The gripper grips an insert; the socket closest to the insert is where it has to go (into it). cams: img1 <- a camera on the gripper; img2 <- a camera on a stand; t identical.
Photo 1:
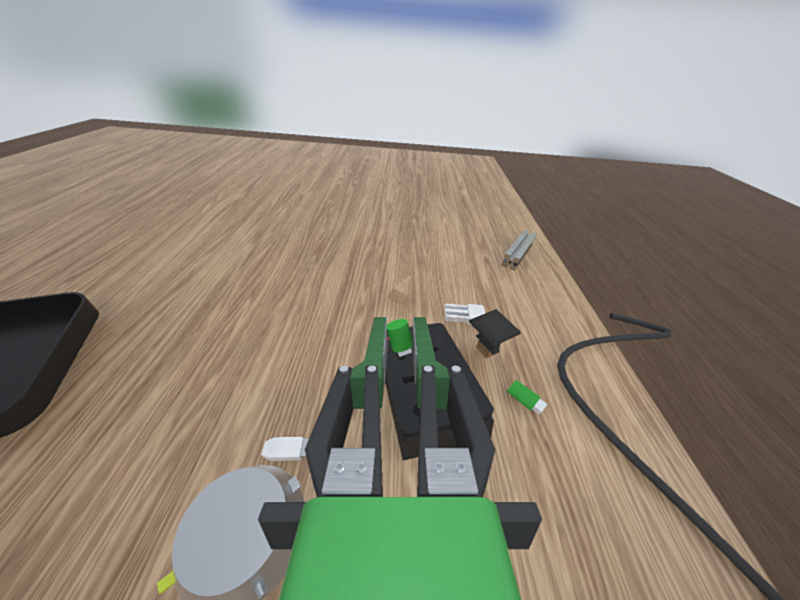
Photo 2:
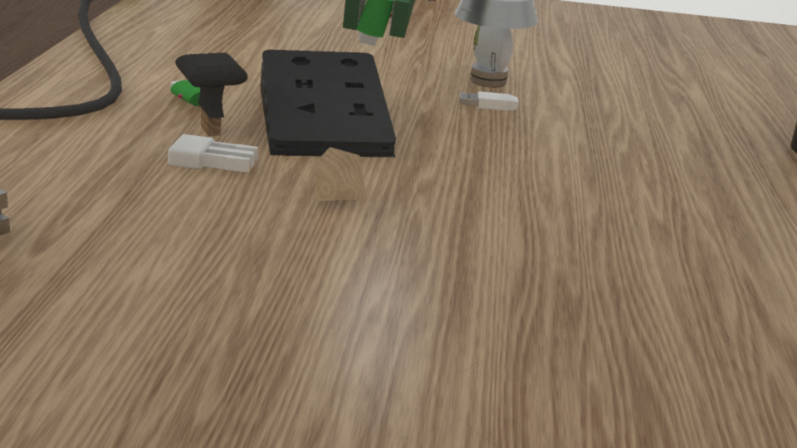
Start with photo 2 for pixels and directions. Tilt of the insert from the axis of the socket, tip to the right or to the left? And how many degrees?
left, 13 degrees
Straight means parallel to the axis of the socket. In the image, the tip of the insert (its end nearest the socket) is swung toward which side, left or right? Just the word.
left
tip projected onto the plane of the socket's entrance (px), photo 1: (403, 378)
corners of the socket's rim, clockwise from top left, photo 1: (401, 377), (414, 375), (416, 380), (403, 383)
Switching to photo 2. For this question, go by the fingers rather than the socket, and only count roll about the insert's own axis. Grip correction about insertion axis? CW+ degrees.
+15°
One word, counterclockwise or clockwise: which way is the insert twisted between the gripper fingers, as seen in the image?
counterclockwise
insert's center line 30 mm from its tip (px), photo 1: (396, 324)
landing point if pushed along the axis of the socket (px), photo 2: (361, 86)
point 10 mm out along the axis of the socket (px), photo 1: (409, 370)
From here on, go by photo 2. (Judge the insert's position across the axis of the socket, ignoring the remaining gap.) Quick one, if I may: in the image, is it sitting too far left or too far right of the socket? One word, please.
right
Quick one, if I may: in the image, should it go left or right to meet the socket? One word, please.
left
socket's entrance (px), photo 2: (354, 85)
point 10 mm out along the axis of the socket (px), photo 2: (355, 70)
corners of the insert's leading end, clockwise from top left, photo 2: (358, 38), (373, 42), (374, 46), (359, 42)
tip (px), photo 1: (404, 352)
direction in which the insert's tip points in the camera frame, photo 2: [-0.33, 0.81, 0.48]
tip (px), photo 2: (366, 42)
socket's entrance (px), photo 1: (409, 379)
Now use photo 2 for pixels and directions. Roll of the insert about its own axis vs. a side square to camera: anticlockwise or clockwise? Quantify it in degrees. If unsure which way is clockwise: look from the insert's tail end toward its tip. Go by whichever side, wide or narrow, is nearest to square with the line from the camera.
Hard to tell from this view: probably between 4 degrees anticlockwise and 32 degrees anticlockwise. I'd look again from closer, or from another side.
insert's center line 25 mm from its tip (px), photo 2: (379, 4)
